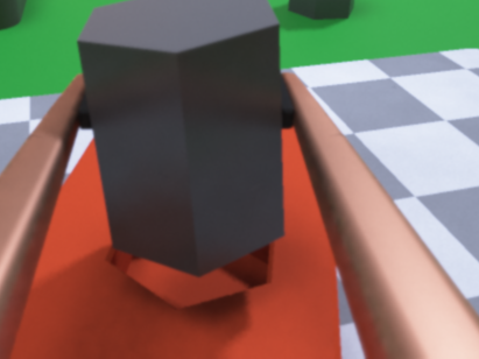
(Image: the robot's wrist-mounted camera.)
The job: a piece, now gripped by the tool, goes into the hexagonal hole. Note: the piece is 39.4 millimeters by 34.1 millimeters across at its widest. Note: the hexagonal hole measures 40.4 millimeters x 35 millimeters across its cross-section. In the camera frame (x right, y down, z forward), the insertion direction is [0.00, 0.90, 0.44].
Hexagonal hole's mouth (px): (194, 238)
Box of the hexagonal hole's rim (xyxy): [113, 188, 271, 302]
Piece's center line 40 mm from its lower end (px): (180, 34)
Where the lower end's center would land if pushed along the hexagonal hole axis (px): (197, 259)

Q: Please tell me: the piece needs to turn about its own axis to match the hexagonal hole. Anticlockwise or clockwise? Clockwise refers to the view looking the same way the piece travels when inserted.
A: Clockwise

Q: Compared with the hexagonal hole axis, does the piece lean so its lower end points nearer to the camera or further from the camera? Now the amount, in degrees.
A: Nearer, 3°

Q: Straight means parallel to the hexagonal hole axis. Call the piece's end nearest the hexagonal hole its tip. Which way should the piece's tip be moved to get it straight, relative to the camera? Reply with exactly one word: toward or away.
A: away

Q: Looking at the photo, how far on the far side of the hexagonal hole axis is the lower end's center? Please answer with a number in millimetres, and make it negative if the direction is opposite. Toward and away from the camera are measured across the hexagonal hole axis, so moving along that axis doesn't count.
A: -7.0

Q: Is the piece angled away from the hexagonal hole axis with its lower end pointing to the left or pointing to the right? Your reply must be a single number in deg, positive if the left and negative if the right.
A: -5

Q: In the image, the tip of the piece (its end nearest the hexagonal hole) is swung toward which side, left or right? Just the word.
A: right
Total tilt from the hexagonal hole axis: 6°
